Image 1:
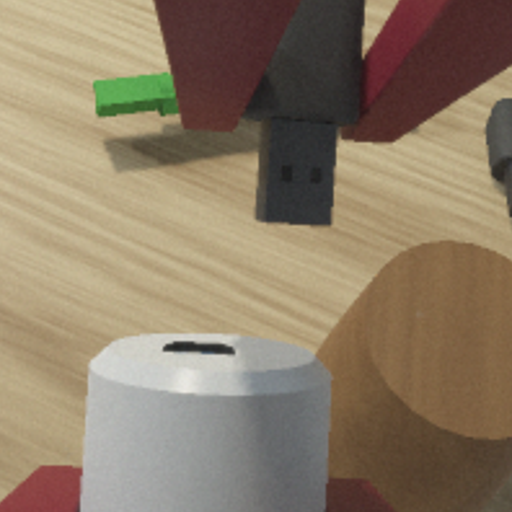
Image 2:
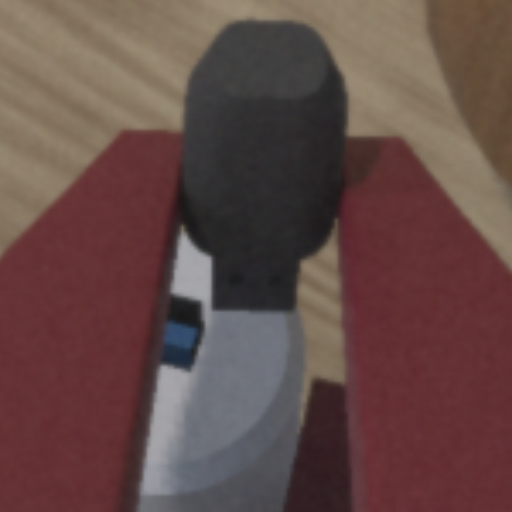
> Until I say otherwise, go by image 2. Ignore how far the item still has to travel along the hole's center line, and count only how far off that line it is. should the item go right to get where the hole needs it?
no
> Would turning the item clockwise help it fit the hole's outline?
Yes.
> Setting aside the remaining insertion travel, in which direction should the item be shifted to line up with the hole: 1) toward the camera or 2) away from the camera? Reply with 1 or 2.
2
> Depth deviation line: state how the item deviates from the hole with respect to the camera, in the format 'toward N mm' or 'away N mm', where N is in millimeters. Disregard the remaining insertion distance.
toward 3.3 mm
